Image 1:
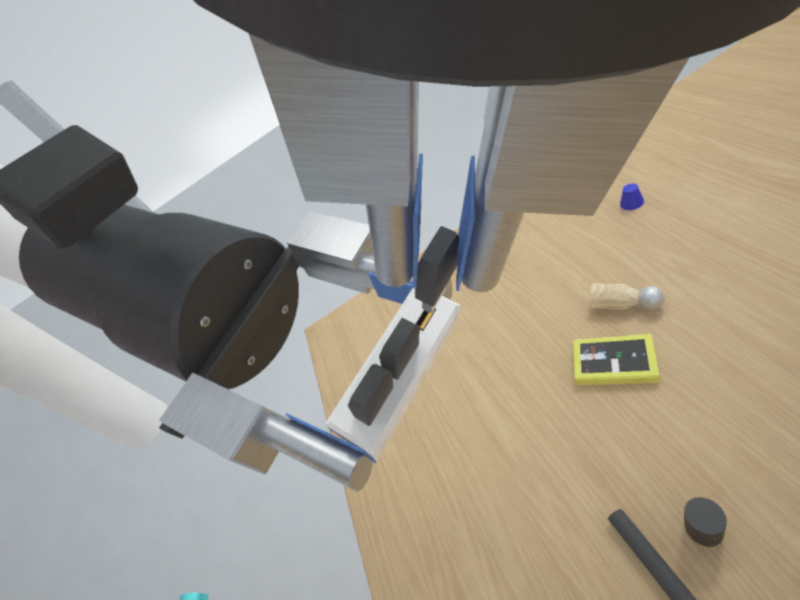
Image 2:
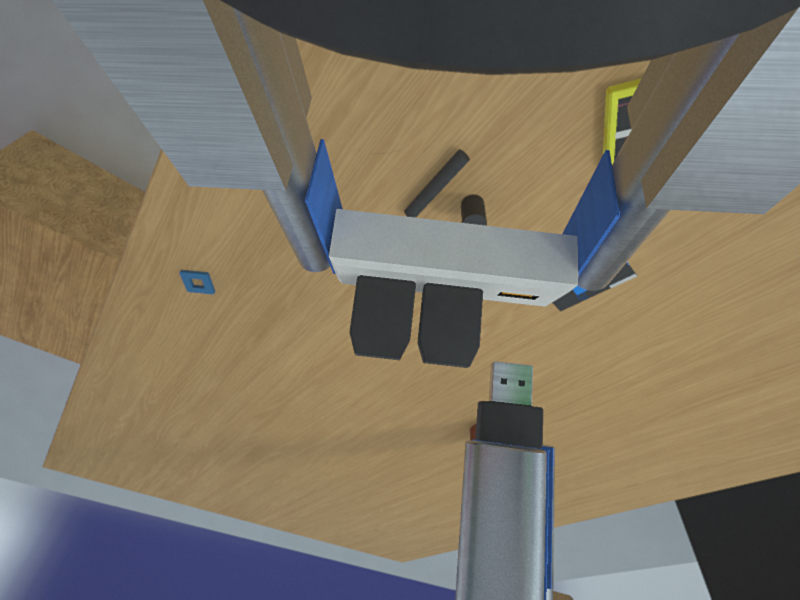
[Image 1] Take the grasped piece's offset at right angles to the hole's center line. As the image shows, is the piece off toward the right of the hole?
Yes
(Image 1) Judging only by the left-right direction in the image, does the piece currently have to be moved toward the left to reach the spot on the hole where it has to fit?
Yes
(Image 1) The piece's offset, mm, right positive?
2.8 mm
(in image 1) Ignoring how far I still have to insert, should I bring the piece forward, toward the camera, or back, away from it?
I should bring it back.
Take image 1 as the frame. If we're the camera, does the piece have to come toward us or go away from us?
away from us
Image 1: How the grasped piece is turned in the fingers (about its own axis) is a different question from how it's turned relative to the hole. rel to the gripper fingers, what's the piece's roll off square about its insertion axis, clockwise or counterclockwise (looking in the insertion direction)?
clockwise
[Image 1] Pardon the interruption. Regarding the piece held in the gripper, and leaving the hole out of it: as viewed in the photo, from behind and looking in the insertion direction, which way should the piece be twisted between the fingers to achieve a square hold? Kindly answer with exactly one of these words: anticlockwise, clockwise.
anticlockwise
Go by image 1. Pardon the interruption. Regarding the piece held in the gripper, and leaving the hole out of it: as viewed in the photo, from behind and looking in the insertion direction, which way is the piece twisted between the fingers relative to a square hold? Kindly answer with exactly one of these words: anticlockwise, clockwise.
clockwise
